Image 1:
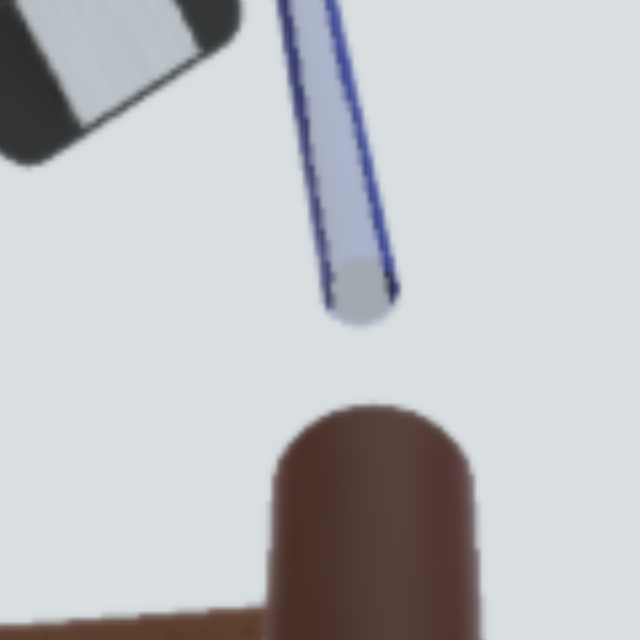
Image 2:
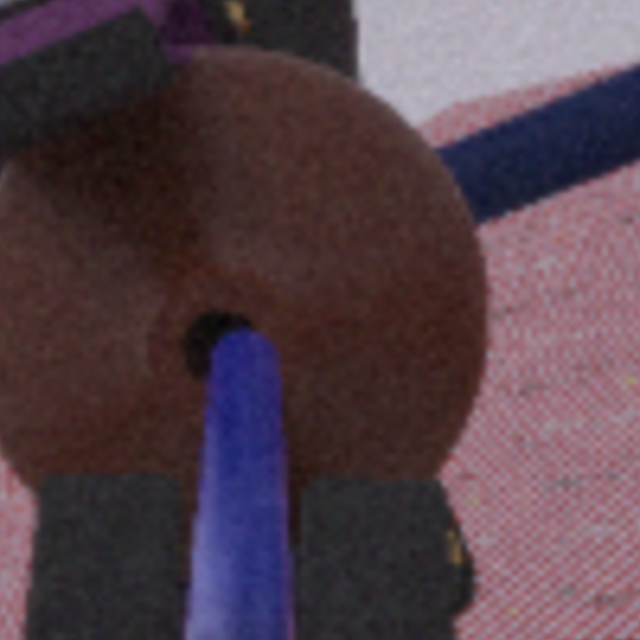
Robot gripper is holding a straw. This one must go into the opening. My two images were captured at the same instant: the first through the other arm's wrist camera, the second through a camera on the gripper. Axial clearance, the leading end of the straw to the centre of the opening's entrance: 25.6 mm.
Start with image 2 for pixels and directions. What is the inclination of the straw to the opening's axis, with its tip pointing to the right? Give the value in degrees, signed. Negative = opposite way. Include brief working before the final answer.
Tip at (244, 364)
50 mm back along its center line: (243, 469)
If it were straight, that would be at (244, 404)
The difference has a component of 1.5 px to the left
At about 14.55 px/mm, that's 1.5 / 14.55 = 0.1 mm
Its back end leans asin(0.1 / 50) = 0° that way
=> 0
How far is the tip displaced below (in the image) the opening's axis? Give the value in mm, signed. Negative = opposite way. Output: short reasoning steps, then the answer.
Tip at (244, 364), opening at (221, 348)
Gap along the axis ≈ 25.6 mm
Pushed straight in, it lands at (245, 349)
Its miss has a component of 0.8 px toward the bottom of the picture
Scale that way ≈ 10.94 px/mm
Offset = 0.8 / 10.94 = 0.1 mm
=> 0.1
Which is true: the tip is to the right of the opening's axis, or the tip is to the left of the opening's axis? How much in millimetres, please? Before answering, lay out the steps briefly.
Tip at (244, 364), opening at (221, 348)
Gap along the axis ≈ 25.6 mm
Pushed straight in, it lands at (245, 349)
Its miss has a component of 23.9 px to the right
Scale that way ≈ 10.86 px/mm
Offset = 23.9 / 10.86 = 2.2 mm
=> Right, 2.2 mm
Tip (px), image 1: (360, 291)
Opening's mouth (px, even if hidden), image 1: (373, 494)
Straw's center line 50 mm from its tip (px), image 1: (317, 54)
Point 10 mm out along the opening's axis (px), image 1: (373, 420)
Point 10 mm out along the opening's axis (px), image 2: (220, 354)
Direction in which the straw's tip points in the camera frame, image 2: [0.00, -0.27, 0.96]
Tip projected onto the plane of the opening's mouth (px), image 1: (359, 468)
